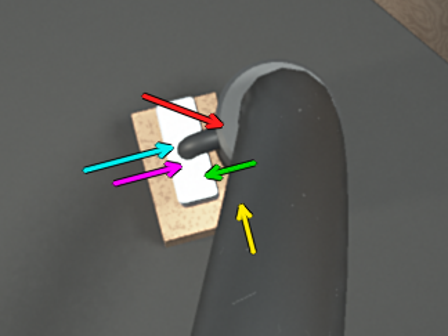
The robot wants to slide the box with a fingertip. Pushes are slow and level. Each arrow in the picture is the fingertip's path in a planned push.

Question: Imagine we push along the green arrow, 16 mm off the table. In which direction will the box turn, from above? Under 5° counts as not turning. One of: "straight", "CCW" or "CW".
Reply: straight
